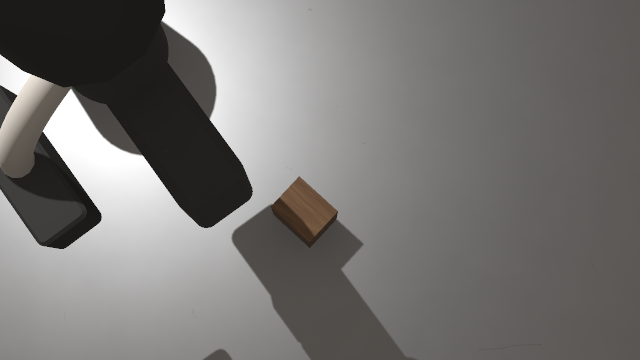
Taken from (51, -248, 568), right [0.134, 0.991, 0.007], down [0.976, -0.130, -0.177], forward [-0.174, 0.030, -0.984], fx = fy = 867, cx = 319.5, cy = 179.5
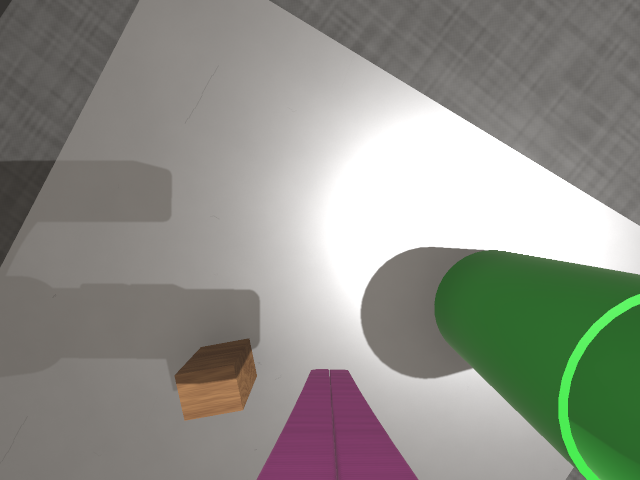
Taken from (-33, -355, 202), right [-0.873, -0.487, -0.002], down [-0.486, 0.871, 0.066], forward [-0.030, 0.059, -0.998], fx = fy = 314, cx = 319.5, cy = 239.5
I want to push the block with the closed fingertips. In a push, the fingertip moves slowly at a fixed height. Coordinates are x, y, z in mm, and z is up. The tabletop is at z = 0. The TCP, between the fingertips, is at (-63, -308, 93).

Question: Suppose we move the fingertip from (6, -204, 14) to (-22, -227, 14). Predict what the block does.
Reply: It slides, and turns counterclockwise by about 20° (seen from above).

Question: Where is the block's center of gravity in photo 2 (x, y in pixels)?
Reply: (219, 375)
